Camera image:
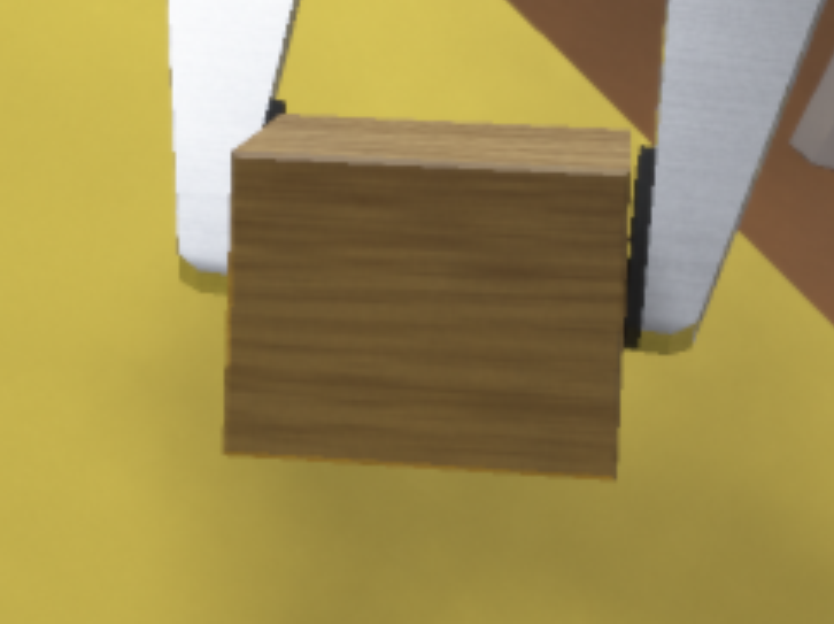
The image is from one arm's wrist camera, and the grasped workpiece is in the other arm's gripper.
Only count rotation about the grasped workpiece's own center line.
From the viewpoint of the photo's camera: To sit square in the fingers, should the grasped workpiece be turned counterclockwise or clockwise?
clockwise

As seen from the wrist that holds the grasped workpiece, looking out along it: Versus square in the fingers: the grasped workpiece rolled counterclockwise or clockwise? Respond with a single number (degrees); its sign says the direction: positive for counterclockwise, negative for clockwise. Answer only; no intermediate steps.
-5

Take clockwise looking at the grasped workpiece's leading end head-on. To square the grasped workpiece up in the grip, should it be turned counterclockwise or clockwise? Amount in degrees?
clockwise, 5 degrees
